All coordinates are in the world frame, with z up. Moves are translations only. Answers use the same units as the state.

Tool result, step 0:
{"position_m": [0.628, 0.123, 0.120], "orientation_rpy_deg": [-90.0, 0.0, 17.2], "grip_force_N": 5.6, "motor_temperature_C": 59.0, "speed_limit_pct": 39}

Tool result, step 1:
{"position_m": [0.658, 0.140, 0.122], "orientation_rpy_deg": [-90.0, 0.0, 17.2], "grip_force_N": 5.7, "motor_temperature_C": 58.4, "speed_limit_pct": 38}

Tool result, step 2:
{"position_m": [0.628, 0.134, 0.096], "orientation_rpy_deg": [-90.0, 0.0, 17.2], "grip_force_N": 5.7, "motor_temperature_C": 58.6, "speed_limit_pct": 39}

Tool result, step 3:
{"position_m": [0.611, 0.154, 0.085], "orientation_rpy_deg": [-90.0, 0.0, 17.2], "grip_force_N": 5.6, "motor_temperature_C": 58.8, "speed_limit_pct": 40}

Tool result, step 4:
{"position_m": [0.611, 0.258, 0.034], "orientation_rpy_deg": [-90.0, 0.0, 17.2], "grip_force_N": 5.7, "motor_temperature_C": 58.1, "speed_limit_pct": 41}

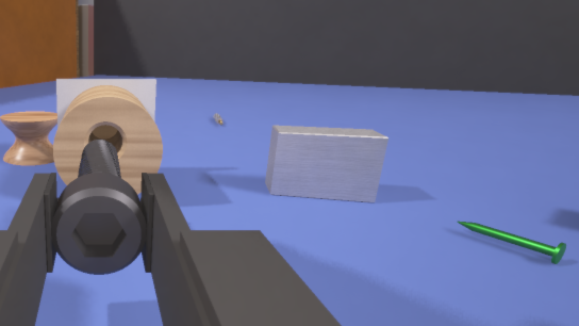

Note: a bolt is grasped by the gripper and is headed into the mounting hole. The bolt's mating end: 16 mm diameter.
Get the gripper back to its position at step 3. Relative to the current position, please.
[0.000, -0.104, 0.051]
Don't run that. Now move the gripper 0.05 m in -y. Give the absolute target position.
[0.611, 0.208, 0.034]
